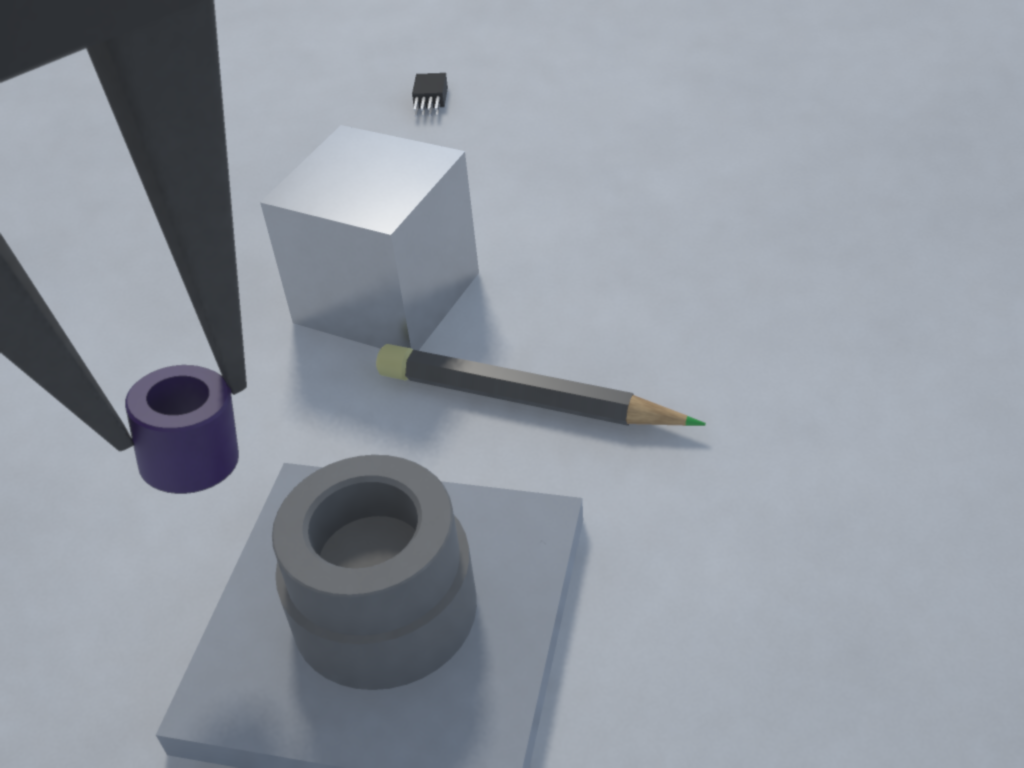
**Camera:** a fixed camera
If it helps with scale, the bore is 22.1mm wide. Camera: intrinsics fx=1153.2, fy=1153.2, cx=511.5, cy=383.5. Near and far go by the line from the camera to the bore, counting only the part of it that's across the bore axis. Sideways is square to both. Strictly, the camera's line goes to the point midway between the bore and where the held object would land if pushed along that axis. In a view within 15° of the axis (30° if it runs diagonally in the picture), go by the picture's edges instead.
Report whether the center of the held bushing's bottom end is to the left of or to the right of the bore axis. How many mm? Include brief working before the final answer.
Lower end at (188, 458), bore at (362, 520)
Gap along the axis ≈ 13.5 mm
Pushed straight in, it lands at (206, 503)
Its miss has a component of 142.7 px to the left
Scale that way ≈ 5.06 px/mm
Offset = 142.7 / 5.06 = 28.2 mm
So: 28.2 mm left

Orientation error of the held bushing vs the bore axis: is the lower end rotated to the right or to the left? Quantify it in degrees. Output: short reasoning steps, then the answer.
Lower end at (188, 458)
10 mm back along its center line: (182, 421)
If it were straight, that would be at (174, 423)
The difference has a component of 7.9 px to the right
At about 5.43 px/mm, that's 7.9 / 5.43 = 1.5 mm
Its tail end leans asin(1.5 / 10) = 9° that way, so its lower end points to the left
So: 9 deg left

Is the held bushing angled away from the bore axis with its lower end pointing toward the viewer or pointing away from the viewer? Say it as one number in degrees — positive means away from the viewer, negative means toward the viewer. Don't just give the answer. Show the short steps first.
If it were straight, the held bushing would be seen about 46° from end-on
It's seen about 47° from end-on
Its tail end leans 47 - 46 = 1° away from the viewer, so its lower end points toward the viewer
So: -1

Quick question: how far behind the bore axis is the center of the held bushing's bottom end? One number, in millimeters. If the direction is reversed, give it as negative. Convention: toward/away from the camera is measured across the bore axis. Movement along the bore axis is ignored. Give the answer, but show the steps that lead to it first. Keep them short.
Lower end at (188, 458), bore at (362, 520)
Gap along the axis ≈ 13.5 mm
Pushed straight in, it lands at (206, 503)
Its miss has a component of 66.4 px away from the viewer
Scale that way ≈ 3.66 px/mm
Offset = 66.4 / 3.66 = 18.1 mm
So: 18.1
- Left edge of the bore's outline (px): (308, 539)
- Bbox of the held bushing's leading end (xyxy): [137, 426, 239, 493]
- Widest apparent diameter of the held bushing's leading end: 102 px
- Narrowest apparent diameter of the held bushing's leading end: 66 px
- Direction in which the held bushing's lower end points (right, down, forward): [-0.06, 0.77, 0.64]
